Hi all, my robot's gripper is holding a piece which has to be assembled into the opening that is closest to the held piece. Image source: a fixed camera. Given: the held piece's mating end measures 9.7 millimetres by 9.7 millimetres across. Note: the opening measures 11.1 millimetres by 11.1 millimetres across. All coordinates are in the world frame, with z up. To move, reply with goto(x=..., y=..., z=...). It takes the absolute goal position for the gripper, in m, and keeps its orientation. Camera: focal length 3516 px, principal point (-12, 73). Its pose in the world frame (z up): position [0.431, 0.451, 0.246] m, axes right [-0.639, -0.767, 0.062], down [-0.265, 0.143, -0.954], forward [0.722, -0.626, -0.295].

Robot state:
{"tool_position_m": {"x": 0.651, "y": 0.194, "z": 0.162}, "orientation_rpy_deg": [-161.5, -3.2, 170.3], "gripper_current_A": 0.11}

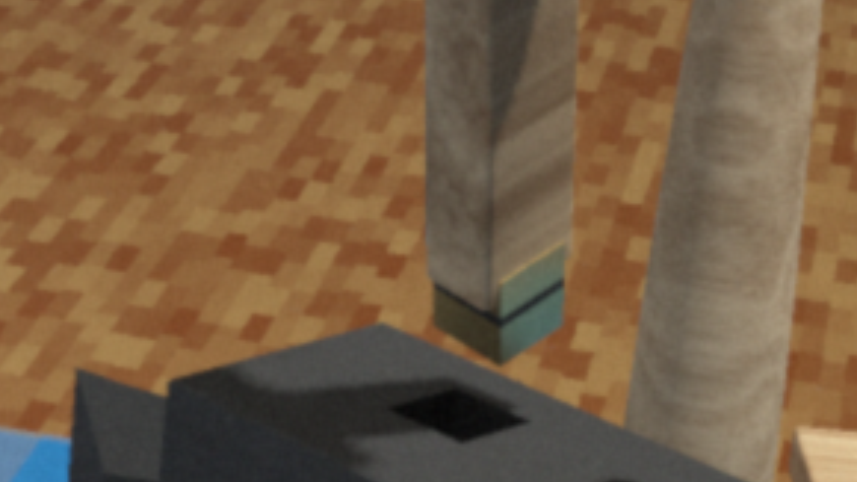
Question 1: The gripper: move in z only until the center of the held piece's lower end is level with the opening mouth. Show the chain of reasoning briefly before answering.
Now at {"x": 0.651, "y": 0.194, "z": 0.162}
Move by {"x": 0.000, "y": 0.000, "z": -0.009}
x: 0.651 + 0.000 = 0.651
y: 0.194 + 0.000 = 0.194
z: 0.162 - 0.009 = 0.153
So: goto(x=0.651, y=0.194, z=0.153)
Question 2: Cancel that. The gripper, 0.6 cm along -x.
goto(x=0.645, y=0.194, z=0.162)
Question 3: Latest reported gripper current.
0.11 A
